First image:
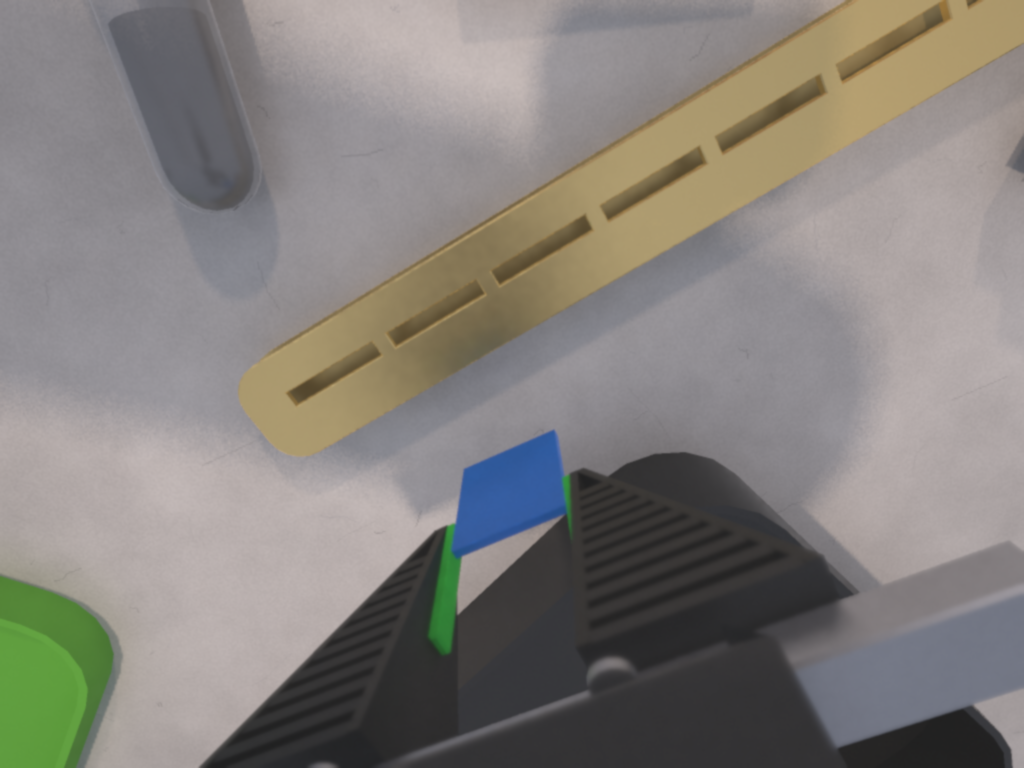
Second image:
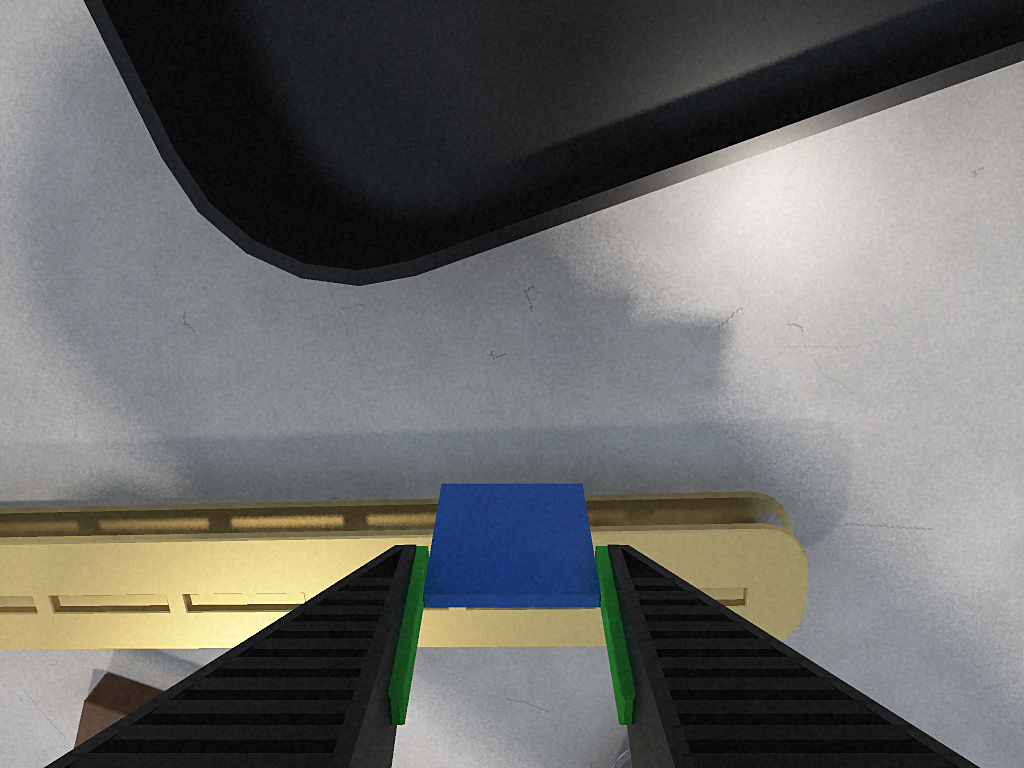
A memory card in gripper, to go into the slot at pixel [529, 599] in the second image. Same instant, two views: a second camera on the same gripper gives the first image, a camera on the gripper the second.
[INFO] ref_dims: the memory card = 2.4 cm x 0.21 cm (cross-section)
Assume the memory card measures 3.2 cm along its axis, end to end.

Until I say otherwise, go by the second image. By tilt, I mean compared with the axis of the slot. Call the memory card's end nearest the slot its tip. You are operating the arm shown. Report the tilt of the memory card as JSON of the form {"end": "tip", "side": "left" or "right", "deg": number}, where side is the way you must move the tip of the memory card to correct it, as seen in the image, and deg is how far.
{"end": "tip", "side": "right", "deg": 4}
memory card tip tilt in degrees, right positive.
-4
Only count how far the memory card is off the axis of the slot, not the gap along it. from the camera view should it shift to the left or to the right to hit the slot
to the right
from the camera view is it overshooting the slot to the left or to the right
to the left
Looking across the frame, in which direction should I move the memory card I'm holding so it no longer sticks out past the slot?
To the right.
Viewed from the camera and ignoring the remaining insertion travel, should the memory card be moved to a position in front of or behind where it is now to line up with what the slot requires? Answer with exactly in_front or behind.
behind
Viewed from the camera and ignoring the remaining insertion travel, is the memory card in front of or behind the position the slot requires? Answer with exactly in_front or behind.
in_front
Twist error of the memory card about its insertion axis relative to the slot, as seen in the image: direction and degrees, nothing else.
clockwise 4°
